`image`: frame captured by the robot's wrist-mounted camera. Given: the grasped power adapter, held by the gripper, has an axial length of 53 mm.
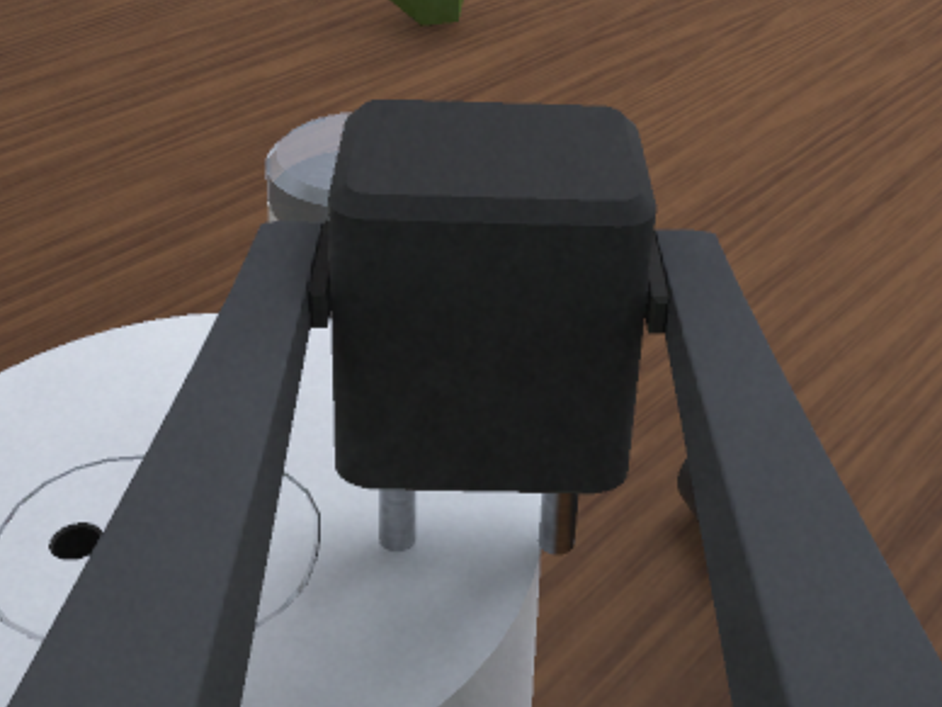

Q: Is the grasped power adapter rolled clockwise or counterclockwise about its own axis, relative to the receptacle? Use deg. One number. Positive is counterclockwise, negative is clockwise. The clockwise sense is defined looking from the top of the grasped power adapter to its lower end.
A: +1
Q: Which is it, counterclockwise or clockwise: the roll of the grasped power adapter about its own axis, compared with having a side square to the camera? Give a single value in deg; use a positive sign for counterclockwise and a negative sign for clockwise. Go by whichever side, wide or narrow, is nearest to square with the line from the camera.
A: +1
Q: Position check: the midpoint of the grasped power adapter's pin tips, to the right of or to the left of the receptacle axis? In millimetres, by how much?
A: Right, 37.7 mm
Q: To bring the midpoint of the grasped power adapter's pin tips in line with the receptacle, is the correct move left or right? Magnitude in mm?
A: Left, 37.7 mm
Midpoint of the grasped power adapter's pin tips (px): [477, 543]
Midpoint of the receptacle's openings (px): [156, 543]
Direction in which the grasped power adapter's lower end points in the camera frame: [-0.04, 0.89, 0.46]
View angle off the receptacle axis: 47°
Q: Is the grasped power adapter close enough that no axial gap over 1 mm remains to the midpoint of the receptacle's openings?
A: Yes
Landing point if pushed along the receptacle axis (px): [477, 544]
